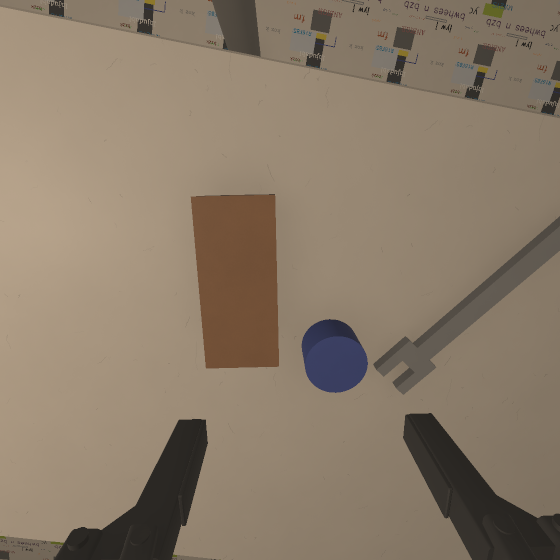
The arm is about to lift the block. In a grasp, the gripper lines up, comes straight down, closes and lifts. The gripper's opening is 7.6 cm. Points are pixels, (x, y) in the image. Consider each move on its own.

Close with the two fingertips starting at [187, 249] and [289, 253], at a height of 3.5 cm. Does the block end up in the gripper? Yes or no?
Yes

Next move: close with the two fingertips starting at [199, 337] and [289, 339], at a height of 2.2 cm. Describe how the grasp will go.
It's held firmly, and lifts cleanly.

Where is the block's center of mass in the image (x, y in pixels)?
[242, 276]

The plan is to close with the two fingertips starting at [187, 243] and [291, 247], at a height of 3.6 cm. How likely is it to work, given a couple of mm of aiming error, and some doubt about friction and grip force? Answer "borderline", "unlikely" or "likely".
likely

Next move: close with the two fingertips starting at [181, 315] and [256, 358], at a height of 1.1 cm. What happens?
It slips out as the fingers close.

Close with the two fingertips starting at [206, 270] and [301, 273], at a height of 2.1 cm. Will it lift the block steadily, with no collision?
Yes

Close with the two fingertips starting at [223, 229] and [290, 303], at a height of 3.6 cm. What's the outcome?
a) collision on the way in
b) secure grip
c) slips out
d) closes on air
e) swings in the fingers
a

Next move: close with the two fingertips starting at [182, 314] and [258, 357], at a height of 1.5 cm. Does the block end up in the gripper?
No

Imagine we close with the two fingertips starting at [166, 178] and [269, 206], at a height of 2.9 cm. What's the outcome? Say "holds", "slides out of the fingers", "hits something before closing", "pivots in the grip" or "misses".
hits something before closing

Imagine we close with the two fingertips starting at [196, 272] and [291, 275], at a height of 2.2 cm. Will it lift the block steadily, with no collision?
Yes.

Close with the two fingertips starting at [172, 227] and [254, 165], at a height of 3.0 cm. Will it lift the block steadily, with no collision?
No.

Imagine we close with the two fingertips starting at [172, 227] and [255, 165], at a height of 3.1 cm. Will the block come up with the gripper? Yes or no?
No
